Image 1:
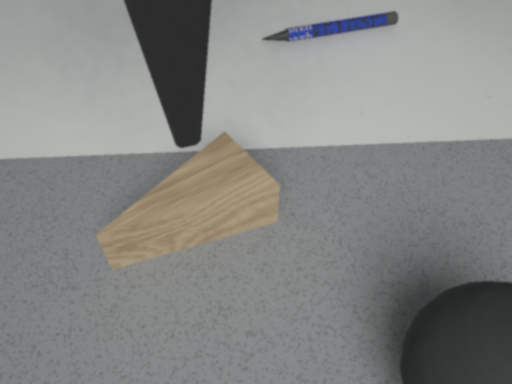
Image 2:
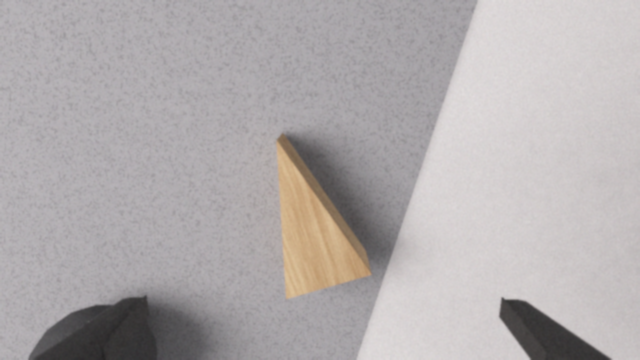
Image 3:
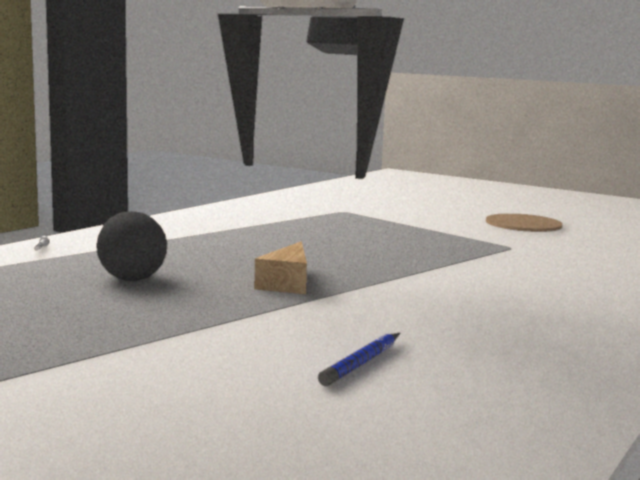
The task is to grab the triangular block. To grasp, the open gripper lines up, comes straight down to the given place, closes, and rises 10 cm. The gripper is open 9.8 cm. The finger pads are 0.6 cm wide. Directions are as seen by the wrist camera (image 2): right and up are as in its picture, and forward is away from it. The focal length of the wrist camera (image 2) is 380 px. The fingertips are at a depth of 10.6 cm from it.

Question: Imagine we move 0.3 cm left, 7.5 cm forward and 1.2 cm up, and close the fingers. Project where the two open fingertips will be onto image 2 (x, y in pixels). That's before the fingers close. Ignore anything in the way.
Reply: (213, 229) and (419, 230)

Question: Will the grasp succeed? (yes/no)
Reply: yes
